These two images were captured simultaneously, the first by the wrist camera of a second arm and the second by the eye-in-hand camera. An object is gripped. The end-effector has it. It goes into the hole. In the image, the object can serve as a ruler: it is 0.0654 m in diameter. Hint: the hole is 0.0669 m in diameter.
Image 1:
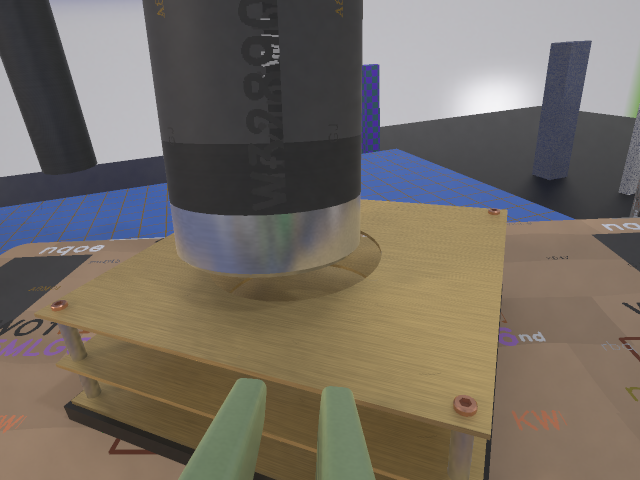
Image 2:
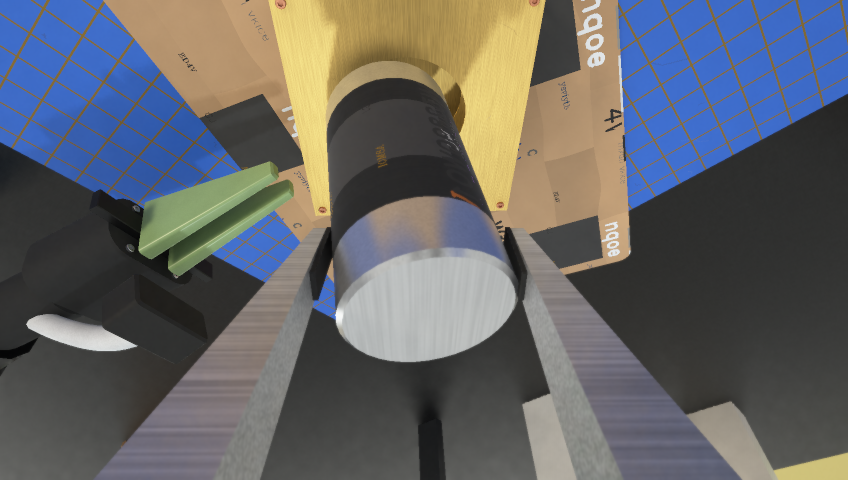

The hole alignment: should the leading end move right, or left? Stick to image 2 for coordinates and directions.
Right
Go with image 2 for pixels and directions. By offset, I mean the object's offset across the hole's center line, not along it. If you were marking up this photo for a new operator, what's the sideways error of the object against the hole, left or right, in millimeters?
Left, 10.6 mm
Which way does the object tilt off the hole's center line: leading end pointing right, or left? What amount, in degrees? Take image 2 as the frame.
7 deg left
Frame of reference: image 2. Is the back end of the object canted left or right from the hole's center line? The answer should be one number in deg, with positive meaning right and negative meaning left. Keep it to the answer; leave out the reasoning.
+7
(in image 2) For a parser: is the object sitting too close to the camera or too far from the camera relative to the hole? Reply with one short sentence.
It is too close to the camera.
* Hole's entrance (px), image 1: (295,254)
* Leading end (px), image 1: (270,244)
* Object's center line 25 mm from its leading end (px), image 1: (266,176)
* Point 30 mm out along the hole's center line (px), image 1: (287,180)
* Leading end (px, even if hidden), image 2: (386,117)
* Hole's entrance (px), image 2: (406,115)
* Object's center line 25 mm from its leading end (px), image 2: (392,144)
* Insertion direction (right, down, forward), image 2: [-0.05, -0.72, 0.69]
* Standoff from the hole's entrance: 8.7 mm
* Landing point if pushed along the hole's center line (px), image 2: (387,109)
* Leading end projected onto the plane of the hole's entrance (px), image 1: (273,265)
